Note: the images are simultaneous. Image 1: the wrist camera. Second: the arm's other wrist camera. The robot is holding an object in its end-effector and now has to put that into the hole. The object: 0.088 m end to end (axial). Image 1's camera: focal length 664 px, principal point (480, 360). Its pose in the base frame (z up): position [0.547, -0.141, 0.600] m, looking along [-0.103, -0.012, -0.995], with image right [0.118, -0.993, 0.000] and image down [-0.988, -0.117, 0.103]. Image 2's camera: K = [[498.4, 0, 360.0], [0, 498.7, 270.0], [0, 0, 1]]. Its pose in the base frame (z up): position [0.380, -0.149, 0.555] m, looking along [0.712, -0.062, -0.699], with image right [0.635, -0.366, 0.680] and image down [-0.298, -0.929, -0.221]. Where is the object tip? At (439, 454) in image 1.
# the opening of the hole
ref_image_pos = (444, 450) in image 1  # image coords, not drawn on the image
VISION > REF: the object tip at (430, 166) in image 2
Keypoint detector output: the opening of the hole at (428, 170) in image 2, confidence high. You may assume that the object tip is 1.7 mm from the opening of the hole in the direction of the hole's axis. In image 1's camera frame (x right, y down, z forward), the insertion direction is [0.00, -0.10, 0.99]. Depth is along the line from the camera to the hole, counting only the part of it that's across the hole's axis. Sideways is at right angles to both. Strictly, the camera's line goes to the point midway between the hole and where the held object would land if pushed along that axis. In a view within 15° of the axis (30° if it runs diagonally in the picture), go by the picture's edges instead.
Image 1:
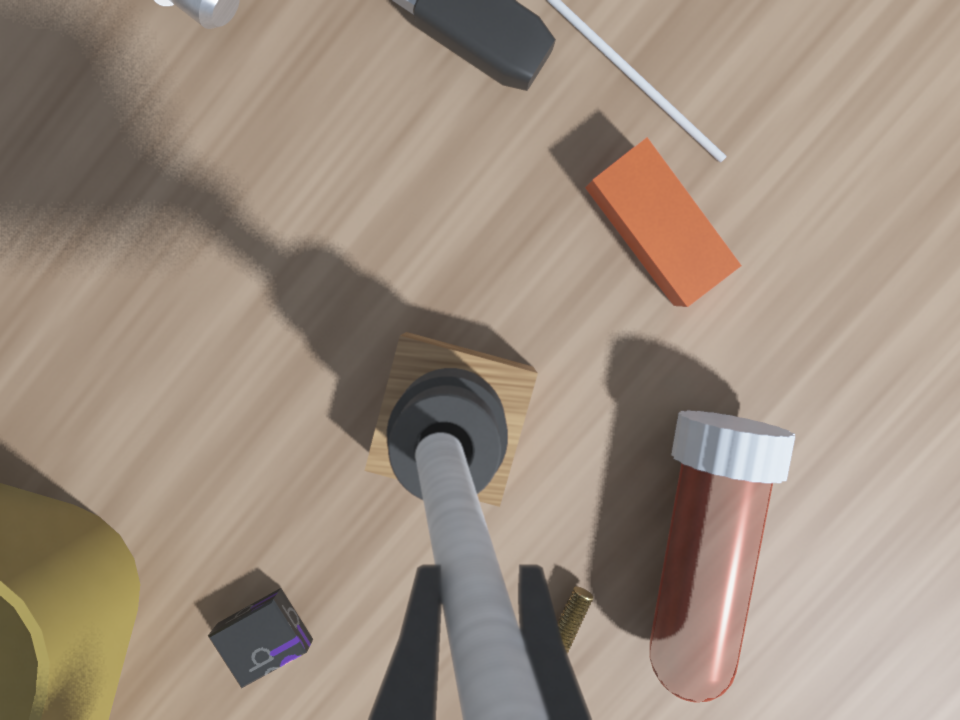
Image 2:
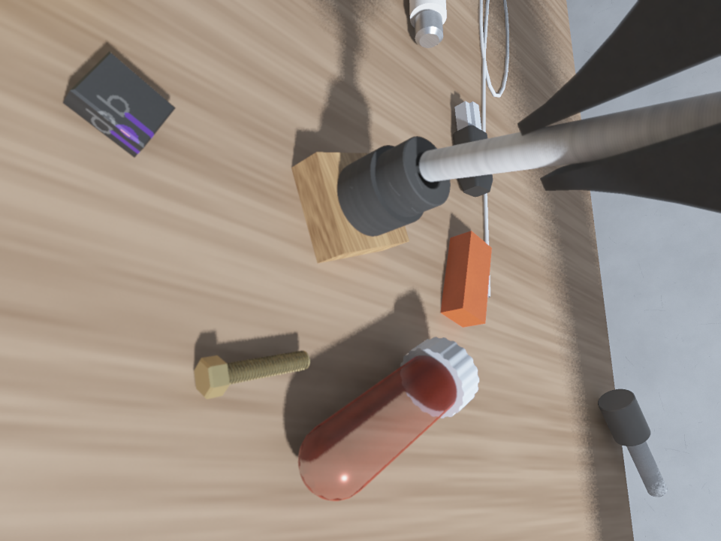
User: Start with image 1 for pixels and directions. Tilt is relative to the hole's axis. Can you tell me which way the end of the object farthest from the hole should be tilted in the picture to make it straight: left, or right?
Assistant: Left
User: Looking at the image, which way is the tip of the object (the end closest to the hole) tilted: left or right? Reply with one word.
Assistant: left
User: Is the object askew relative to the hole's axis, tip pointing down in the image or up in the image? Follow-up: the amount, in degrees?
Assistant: Up, 16°
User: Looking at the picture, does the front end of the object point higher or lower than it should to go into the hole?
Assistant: higher
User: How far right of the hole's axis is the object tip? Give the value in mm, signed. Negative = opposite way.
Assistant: -1.0
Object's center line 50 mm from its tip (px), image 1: (486, 643)
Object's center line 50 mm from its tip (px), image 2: (580, 141)
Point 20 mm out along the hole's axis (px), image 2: (483, 145)
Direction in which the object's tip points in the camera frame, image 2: [-0.56, -0.06, 0.83]
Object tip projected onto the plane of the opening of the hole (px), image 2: (426, 168)
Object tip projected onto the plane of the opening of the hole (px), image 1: (439, 451)
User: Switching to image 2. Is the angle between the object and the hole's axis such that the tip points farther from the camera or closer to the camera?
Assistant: Farther
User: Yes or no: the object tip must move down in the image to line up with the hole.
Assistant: Yes
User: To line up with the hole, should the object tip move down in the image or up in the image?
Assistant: Down
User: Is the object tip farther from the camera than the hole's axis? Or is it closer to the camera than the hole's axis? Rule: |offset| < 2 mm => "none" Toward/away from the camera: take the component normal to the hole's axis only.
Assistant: none
